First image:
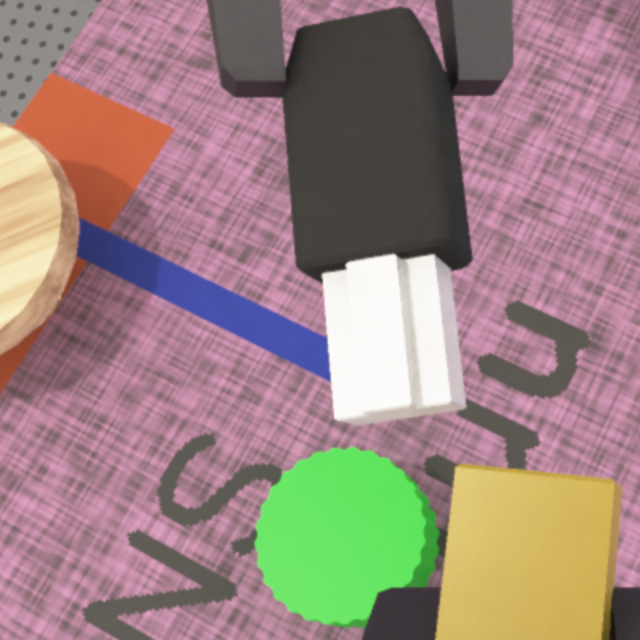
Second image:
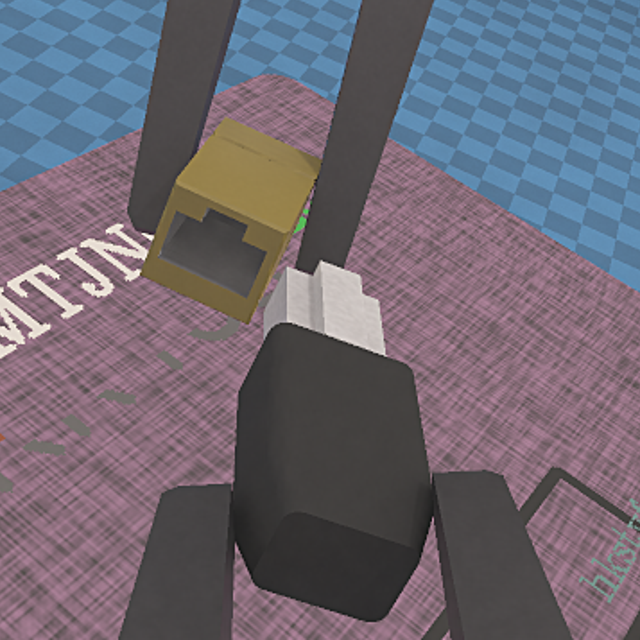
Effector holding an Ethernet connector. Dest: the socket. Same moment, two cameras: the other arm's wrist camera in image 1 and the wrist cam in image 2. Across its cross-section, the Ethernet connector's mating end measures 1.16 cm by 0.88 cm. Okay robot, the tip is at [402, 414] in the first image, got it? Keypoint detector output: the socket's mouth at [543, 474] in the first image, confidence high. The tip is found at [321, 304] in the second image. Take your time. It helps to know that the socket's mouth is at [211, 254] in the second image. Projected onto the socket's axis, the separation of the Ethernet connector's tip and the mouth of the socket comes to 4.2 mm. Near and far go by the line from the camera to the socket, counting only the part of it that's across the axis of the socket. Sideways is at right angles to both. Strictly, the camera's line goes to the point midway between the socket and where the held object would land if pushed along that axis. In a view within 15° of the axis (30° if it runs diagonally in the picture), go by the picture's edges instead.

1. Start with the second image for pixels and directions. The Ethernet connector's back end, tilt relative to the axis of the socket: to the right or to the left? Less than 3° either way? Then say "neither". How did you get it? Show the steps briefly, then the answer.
Tip at [321, 304]
30 mm back along its center line: [330, 479]
If it were straight, that would be at [260, 454]
The difference has a component of 74.3 px to the right
At about 10.69 px/mm, that's 74.3 / 10.69 = 7.0 mm
Its back end leans asin(7.0 / 30) = 13° that way, so its tip points to the left
So: Right
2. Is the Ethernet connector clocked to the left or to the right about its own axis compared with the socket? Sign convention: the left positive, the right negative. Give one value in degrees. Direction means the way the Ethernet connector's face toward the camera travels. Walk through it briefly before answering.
Across its tip, its midline runs from [275, 287] to [366, 320]
Matched to the socket, that would run from [274, 289] to [367, 319]
So it's rolled about 2° to the right
So: -2
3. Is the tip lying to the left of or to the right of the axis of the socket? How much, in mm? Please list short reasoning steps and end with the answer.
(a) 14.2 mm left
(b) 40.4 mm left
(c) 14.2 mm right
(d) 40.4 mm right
Tip at [321, 304], socket at [211, 254]
Gap along the axis ≈ 4.2 mm
Pushed straight in, it lands at [327, 287]
Its miss has a component of 118.3 px to the right
Scale that way ≈ 8.35 px/mm
Offset = 118.3 / 8.35 = 14.2 mm
So: c
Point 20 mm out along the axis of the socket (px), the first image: [563, 275]
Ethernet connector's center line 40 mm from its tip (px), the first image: [364, 45]
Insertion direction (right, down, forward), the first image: [-0.11, 0.97, -0.22]
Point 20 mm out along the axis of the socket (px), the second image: [160, 336]
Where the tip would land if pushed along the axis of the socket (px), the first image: [396, 458]
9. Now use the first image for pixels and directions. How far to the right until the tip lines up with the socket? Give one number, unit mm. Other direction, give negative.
14.5
